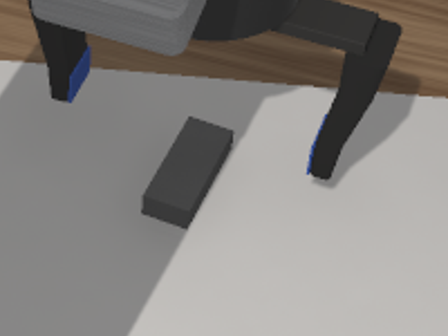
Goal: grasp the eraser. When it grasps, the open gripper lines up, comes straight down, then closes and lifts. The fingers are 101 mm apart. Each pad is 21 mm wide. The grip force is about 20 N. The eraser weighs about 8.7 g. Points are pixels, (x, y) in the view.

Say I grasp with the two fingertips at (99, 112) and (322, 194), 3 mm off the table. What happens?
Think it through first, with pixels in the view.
Way in: clear.
The fingers overlap it by 8 mm from their tips.
Width at the pads: 19 mm
Once gripped, the pads press on it head-on.
Weight: about 8.7 g
Center of mass: (188, 171), 17 mm horizontally from the middle of where it's gripped
The pads can hold that.
Answer: It's held firmly, and lifts cleanly.
